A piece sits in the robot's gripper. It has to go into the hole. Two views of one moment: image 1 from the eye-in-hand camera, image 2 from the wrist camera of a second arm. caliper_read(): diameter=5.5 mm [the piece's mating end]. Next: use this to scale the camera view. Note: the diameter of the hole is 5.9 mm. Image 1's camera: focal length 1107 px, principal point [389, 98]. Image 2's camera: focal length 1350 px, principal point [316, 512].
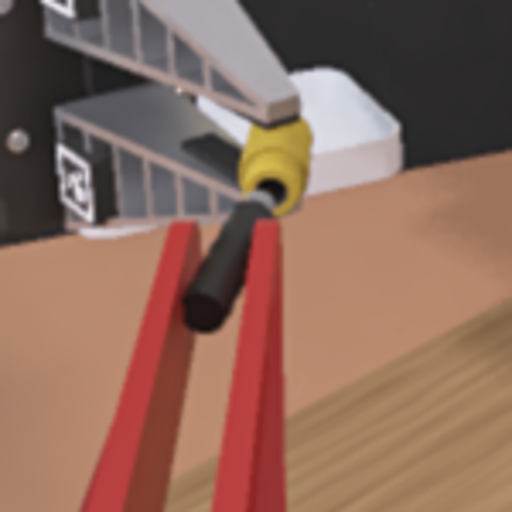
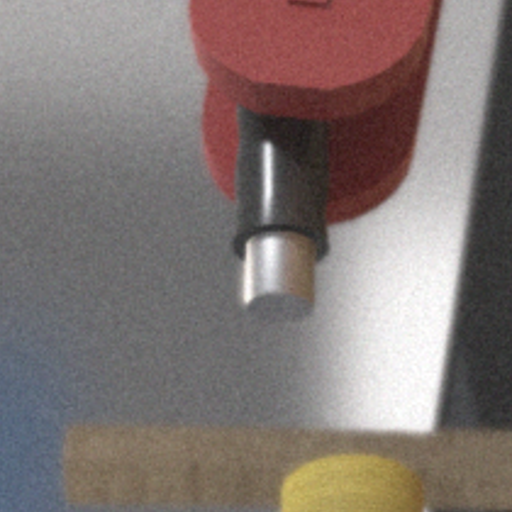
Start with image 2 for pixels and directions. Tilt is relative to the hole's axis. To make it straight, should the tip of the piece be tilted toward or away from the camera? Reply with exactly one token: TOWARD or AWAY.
TOWARD
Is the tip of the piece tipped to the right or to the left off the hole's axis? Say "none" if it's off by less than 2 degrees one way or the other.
none
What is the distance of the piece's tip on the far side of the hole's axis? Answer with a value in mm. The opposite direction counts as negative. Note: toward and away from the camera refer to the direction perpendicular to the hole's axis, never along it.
-0.5
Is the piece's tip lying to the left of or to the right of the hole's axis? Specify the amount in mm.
left, 5.5 mm
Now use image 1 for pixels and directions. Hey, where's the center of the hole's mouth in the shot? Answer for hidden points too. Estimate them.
[271, 192]
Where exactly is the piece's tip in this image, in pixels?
[260, 204]
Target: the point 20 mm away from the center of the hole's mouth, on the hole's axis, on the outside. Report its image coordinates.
[261, 248]
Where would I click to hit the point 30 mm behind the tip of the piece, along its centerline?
[206, 304]
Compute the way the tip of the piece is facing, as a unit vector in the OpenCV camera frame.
[0.15, -0.39, 0.91]
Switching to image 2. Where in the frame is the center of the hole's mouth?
[352, 485]
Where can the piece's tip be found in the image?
[279, 308]
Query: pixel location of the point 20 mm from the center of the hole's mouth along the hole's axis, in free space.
[349, 260]
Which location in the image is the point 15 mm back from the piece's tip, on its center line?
[283, 136]
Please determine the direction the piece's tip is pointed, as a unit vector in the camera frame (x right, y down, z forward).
[-0.01, 0.96, -0.28]
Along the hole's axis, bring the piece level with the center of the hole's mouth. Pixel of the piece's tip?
[277, 482]
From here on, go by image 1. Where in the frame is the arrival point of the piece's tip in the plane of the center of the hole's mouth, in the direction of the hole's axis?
[267, 165]
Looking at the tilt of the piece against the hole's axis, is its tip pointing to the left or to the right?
right
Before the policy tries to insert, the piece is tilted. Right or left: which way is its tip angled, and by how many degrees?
Right, 9 degrees
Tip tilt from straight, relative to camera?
2° toward the camera.
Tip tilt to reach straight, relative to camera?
2° away from the camera.
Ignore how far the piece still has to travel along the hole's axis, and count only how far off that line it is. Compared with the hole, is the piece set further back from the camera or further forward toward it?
Further forward
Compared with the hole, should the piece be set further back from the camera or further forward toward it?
Further back
